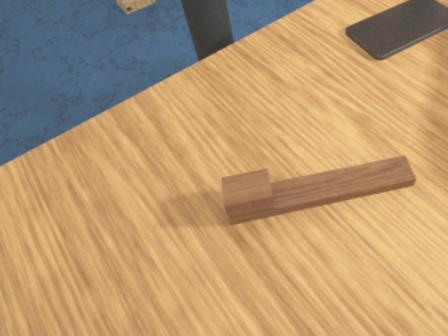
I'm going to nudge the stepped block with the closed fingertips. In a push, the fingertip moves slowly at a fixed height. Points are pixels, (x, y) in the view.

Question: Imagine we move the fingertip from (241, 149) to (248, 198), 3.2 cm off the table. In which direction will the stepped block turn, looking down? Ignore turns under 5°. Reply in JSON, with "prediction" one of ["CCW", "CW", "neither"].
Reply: {"prediction": "CCW"}
